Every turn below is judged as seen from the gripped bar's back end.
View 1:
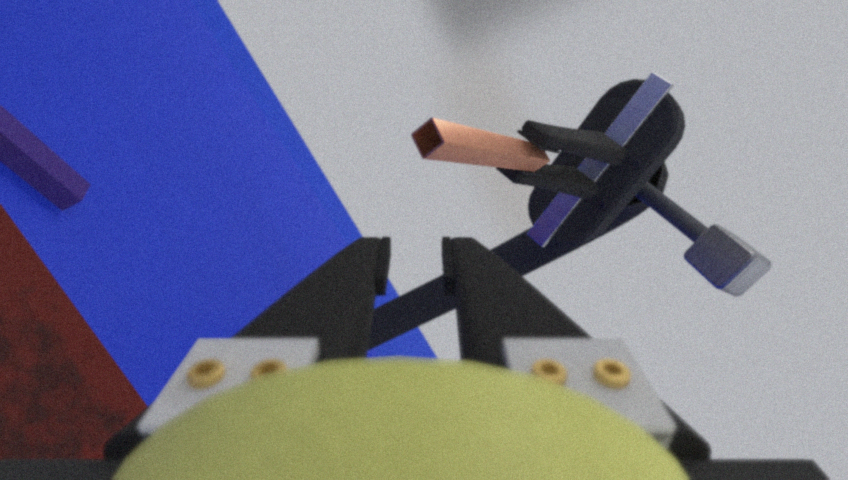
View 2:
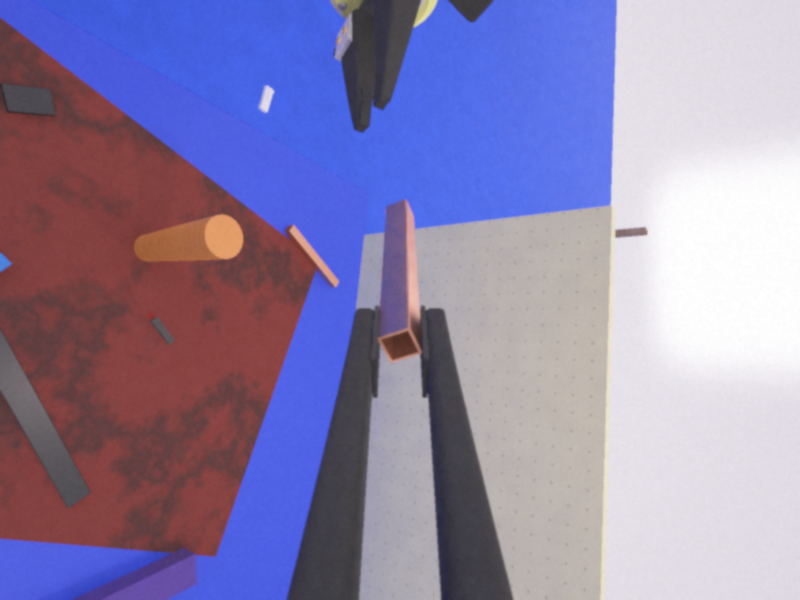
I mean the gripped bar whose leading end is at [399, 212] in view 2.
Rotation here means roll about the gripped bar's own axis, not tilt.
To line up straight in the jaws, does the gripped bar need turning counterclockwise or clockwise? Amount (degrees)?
clockwise, 22 degrees

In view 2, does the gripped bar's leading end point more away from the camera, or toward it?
away
